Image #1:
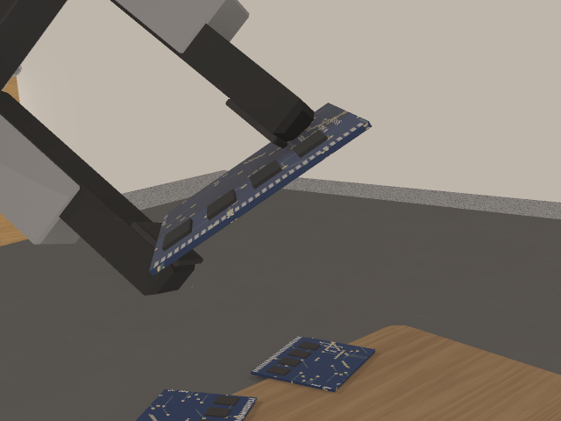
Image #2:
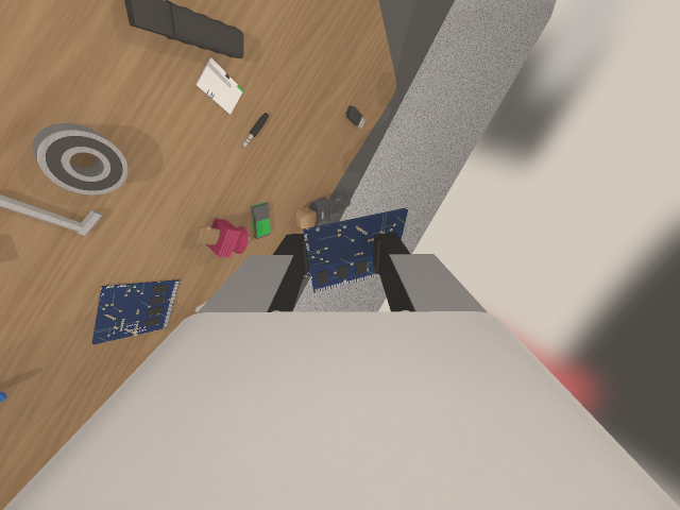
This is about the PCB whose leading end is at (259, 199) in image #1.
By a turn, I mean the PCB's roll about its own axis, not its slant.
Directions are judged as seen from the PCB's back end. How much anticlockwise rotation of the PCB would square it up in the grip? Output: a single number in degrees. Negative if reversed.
-17

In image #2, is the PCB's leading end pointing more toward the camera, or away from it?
Away
